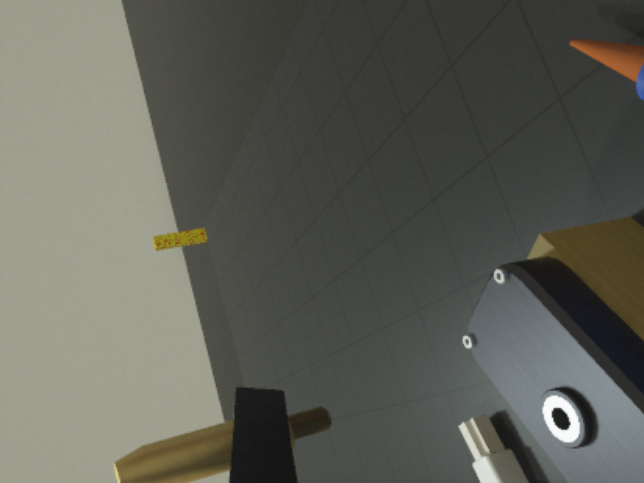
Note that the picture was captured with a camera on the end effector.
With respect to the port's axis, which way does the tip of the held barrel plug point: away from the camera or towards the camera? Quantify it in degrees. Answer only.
2.2° away

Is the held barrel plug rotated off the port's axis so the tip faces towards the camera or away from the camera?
away

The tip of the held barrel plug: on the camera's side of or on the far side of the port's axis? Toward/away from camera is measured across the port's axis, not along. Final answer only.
camera's side

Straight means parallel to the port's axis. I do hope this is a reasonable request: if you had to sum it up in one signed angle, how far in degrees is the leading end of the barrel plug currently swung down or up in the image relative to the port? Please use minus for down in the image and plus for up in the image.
+3.2°

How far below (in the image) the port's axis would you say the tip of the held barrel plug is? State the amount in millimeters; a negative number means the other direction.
-12.8

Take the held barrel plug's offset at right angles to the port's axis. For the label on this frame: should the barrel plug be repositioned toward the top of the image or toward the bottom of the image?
Bottom
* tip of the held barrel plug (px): [327, 417]
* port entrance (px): [560, 418]
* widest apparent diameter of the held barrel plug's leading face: 17 px
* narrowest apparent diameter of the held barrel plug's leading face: 7 px
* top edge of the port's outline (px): [556, 407]
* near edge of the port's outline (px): [569, 417]
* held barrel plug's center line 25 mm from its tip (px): [227, 446]
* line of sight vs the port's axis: 53.1°
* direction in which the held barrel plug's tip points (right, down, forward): [0.95, -0.22, 0.20]
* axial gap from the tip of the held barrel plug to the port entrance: 62.7 mm
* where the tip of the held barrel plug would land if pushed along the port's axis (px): [563, 363]
